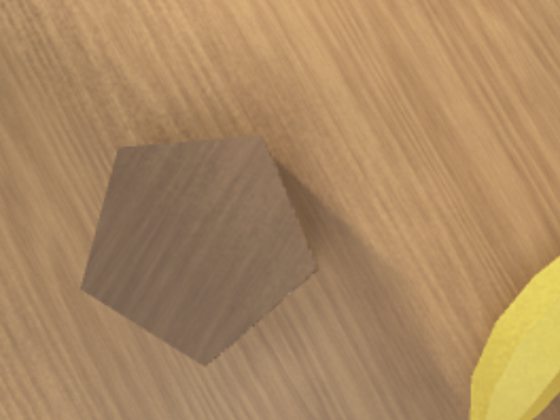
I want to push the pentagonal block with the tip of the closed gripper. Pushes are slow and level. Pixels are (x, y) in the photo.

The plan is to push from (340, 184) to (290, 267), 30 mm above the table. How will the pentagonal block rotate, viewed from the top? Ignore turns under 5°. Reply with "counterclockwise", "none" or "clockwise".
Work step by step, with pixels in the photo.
In the photo, it goes mostly down.
The center of mass is at (206, 242).
The push's line passes right of the center of mass.
Pushing down, right of the center of mass, turns it clockwise.
Answer: clockwise
